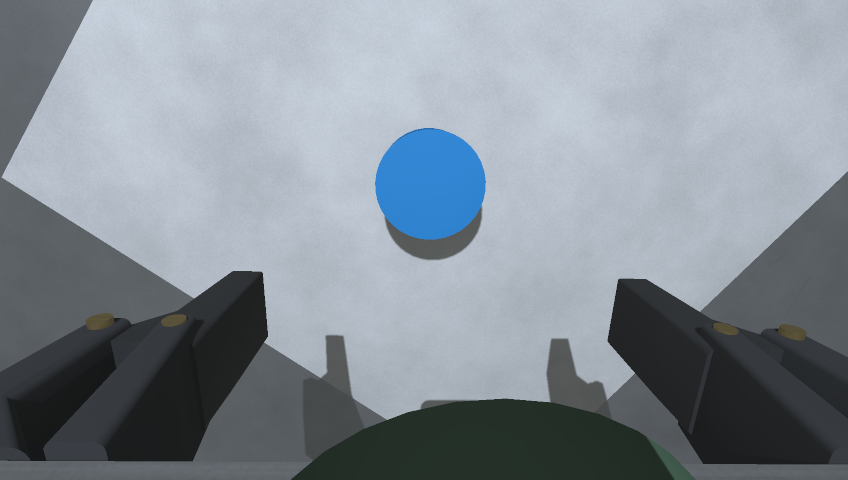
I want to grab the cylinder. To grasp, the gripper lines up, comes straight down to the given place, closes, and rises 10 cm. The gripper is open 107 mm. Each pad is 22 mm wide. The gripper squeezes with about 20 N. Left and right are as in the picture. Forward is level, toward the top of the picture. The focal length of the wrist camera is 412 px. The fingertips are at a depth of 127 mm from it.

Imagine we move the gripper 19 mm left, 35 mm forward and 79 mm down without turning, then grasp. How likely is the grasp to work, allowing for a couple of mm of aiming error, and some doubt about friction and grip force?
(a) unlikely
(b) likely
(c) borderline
b

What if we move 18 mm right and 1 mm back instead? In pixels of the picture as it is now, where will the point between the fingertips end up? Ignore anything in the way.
(500, 309)

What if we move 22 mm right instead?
(512, 307)

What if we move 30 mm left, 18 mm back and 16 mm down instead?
(354, 336)

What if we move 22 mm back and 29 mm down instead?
(435, 328)

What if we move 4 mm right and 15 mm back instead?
(452, 350)

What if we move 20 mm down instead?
(437, 283)

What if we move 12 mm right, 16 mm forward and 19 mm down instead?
(472, 241)

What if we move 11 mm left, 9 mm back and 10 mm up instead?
(406, 351)
